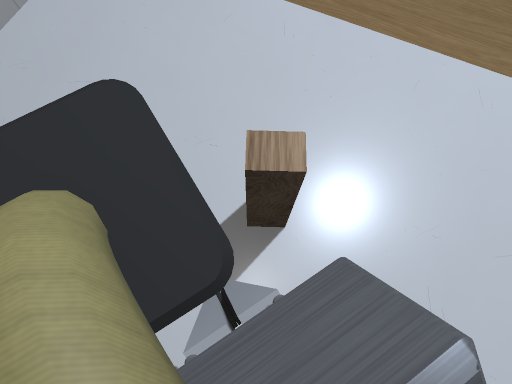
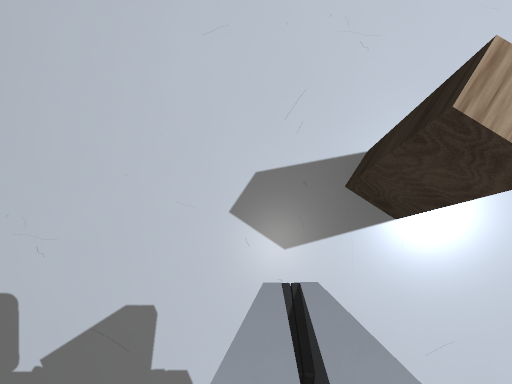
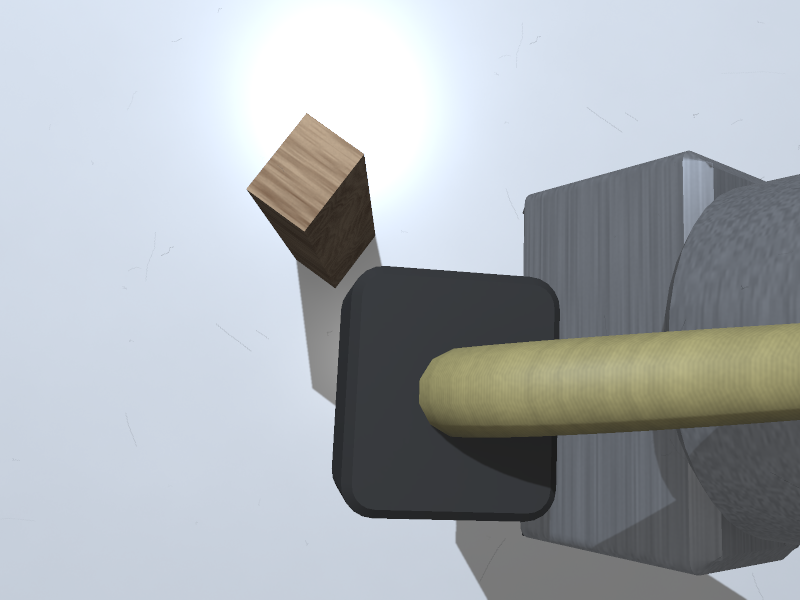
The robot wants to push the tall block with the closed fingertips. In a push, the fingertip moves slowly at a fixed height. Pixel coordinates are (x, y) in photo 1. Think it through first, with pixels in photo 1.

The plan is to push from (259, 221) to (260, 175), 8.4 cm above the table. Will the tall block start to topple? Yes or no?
Center of mass: (269, 189)
The push is 8.4 cm up, and the edge of the base is 1.4 cm past the center of mass.
Tipping takes table friction over about 0.2, and most tables have more.
Answer: Yes
